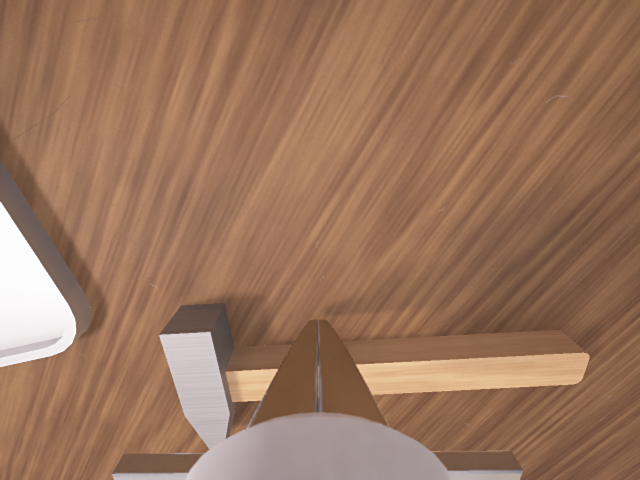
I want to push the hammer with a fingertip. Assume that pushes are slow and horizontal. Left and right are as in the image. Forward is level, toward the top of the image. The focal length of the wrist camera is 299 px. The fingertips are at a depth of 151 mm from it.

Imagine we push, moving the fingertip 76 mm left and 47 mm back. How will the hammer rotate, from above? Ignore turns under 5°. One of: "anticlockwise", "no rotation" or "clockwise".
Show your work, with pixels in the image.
The push goes from (318, 323) to (183, 393).
In the image, it goes mostly left.
The center of mass is at (232, 373). Projected to the push's height, it's at (234, 367).
The push's line passes through the center of mass.
Pushing left, through the center of mass, slides it with almost no turn.
Answer: no rotation

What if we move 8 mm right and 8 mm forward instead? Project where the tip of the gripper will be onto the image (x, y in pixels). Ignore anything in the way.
(334, 308)

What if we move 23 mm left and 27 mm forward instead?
(268, 276)
